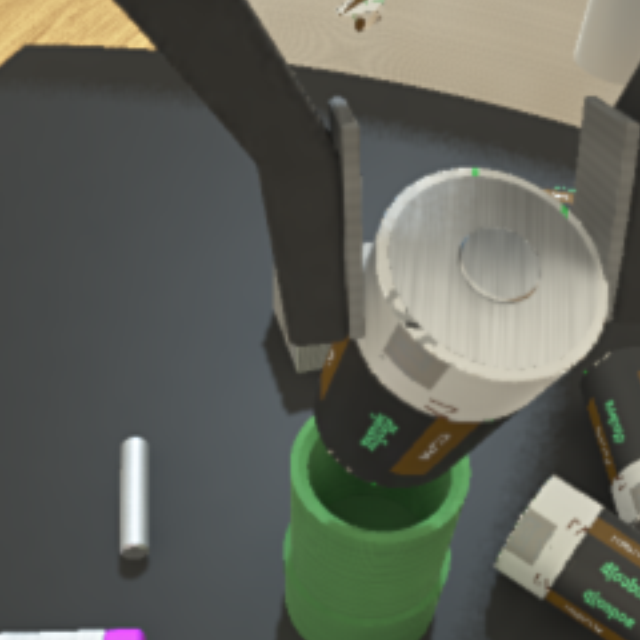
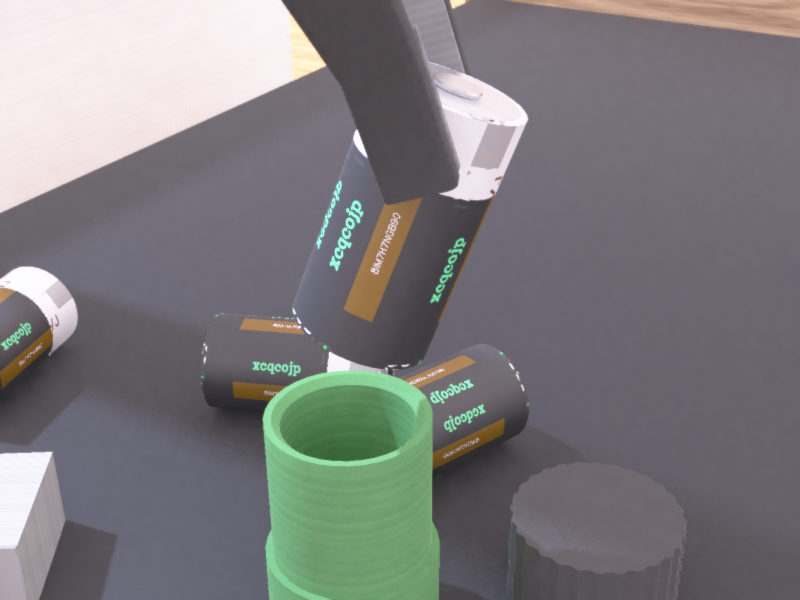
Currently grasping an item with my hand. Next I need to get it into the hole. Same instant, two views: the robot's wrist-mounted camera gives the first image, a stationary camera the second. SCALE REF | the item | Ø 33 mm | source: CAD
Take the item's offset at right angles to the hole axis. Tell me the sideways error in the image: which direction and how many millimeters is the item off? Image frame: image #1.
Right, 1.0 mm
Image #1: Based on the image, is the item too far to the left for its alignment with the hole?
No
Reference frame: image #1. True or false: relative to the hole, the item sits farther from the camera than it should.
False
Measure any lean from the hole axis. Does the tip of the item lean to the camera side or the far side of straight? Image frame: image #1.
It leans to the far side, by 18°.
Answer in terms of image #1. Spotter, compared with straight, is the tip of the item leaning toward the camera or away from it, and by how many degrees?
Away from the camera, 18°
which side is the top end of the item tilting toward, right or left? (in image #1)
right
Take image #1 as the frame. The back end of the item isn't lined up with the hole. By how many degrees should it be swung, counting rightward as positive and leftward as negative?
-10°
